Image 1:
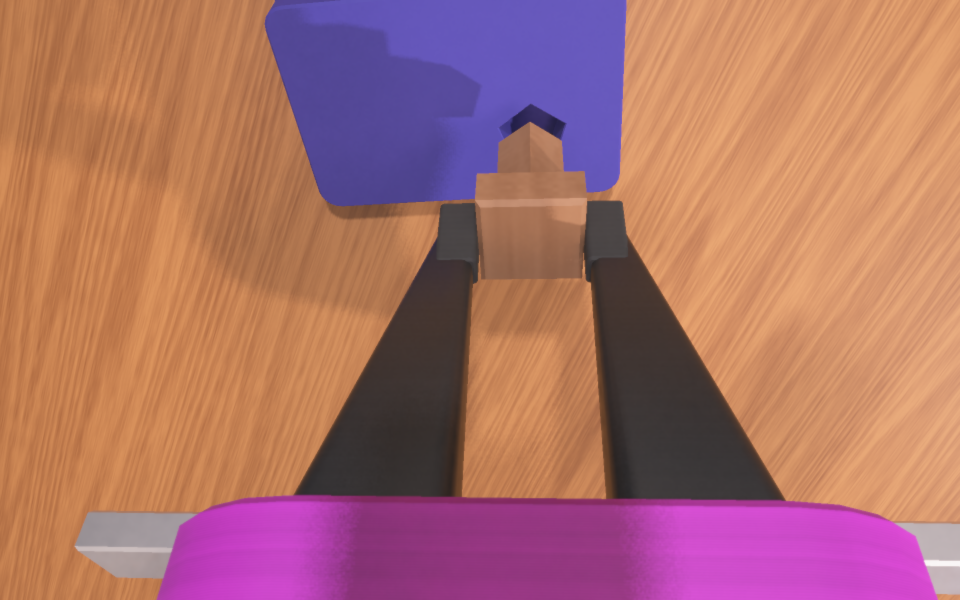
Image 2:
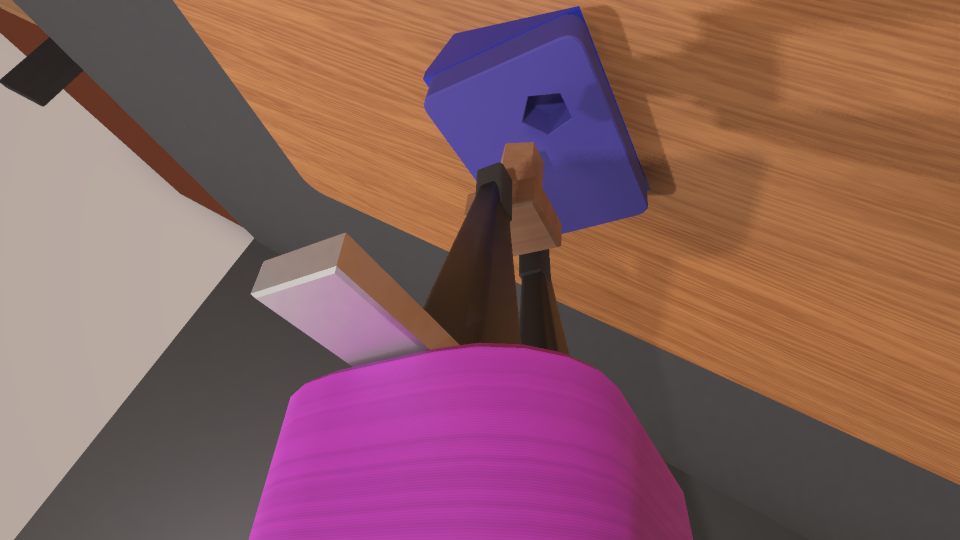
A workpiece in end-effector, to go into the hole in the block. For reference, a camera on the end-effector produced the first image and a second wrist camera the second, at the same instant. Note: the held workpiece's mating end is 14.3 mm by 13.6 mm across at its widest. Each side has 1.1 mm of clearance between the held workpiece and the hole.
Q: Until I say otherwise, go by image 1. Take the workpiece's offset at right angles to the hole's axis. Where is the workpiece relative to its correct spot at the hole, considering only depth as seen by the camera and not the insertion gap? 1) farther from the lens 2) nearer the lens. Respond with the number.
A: 2
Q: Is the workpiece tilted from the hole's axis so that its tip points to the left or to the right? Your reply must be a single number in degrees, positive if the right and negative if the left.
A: 0
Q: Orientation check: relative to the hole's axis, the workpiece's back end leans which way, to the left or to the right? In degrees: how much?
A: 0 degrees
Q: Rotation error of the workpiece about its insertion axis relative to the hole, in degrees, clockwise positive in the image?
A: +3
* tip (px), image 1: (530, 150)
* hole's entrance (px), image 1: (532, 135)
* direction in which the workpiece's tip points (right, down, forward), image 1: [0.04, -0.72, 0.69]
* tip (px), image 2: (521, 157)
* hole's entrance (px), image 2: (546, 113)
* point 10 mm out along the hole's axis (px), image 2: (544, 132)
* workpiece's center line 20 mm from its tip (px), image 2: (516, 202)
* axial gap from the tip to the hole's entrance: 18.4 mm
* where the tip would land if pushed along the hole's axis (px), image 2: (525, 121)
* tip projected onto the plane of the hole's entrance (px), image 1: (530, 108)
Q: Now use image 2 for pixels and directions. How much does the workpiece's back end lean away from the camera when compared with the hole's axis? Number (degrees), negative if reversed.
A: 0
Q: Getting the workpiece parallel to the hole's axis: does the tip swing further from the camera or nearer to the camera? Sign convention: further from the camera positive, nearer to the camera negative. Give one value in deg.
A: 0
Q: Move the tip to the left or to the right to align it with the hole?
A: right
